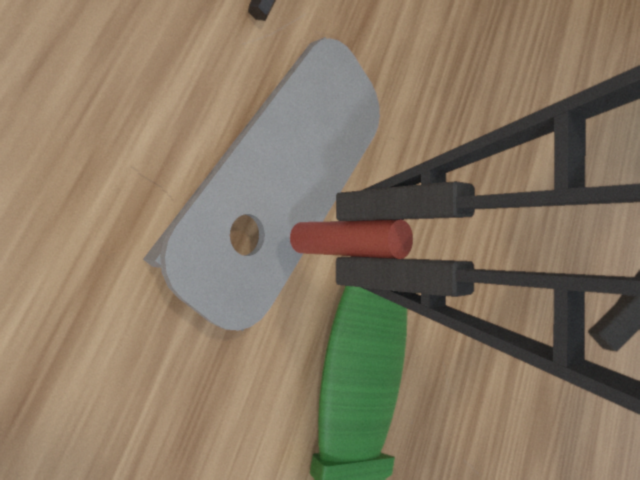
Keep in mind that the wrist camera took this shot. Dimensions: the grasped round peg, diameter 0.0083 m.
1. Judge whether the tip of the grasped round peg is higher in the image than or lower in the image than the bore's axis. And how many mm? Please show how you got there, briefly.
Leading end at (302, 237), bore at (247, 235)
Gap along the axis ≈ 8.8 mm
Pushed straight in, it lands at (281, 237)
Its miss has a component of 1.1 px down in the image
Scale that way ≈ 3.75 px/mm
Offset = 1.1 / 3.75 = 0.3 mm
So: 0.3 mm lower
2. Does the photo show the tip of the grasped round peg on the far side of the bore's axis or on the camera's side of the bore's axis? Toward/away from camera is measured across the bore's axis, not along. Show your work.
Leading end at (302, 237), bore at (247, 235)
Gap along the axis ≈ 8.8 mm
Pushed straight in, it lands at (281, 237)
Its miss has a component of 33.5 px away from the camera
Scale that way ≈ 3.03 px/mm
Offset = 33.5 / 3.03 = 11.1 mm
So: Far side
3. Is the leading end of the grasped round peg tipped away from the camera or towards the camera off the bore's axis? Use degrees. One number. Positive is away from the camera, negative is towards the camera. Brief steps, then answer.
Leading end at (302, 237)
30 mm back along its center line: (390, 239)
If it were straight, that would be at (393, 240)
The difference has a component of 2.9 px towards the camera
At about 2.91 px/mm, that's 2.9 / 2.91 = 1.0 mm
Its back end leans asin(1.0 / 30) = 2° that way, so its leading end points away from the camera
So: 2
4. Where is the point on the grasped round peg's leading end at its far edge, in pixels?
(314, 238)
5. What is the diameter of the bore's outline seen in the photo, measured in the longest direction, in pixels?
42
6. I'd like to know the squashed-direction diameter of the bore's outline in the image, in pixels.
35
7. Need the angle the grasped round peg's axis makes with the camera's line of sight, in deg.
39
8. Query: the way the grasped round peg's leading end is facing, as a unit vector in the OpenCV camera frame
[-0.66, -0.01, 0.75]
